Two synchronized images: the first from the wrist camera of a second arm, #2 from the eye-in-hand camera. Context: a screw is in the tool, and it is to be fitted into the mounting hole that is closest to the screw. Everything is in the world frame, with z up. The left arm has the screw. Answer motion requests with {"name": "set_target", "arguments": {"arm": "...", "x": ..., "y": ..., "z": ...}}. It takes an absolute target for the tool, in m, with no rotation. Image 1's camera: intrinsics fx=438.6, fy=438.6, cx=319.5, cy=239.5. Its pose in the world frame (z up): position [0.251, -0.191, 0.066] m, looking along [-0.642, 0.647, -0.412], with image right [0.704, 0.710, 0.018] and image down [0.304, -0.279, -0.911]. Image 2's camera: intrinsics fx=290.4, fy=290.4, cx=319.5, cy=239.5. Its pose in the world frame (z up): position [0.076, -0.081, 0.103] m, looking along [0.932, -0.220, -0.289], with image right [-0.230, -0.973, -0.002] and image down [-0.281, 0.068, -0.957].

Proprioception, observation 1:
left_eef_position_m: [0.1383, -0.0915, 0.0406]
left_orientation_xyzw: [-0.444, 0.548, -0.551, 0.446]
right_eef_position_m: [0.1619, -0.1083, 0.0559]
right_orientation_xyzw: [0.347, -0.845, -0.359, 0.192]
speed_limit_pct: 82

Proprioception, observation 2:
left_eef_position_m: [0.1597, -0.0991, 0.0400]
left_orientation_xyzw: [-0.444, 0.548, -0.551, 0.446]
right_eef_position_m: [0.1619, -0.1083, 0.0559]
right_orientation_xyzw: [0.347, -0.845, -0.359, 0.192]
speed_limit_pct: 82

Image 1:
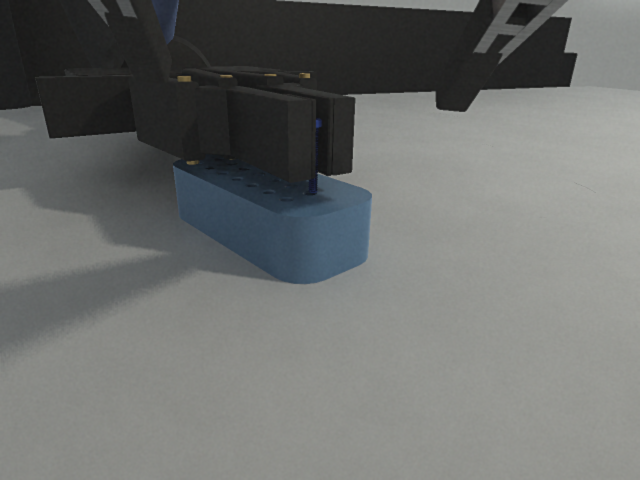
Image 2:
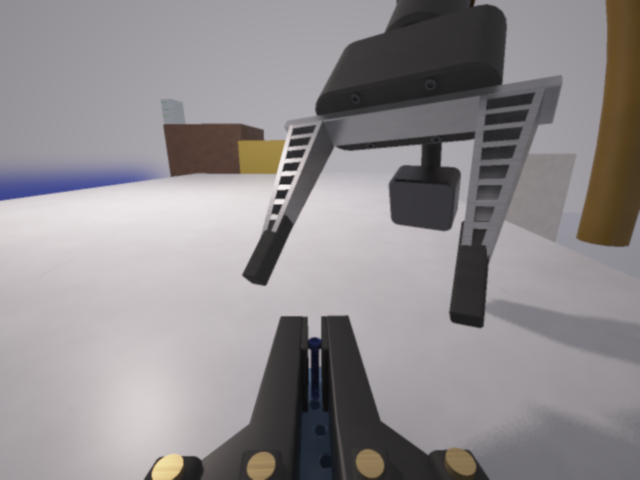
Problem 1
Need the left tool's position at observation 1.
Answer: [0.1383, -0.0915, 0.0406]
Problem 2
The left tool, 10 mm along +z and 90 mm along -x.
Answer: {"name": "set_target", "arguments": {"arm": "left", "x": 0.0697, "y": -0.0991, "z": 0.0500}}
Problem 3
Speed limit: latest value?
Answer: 82%
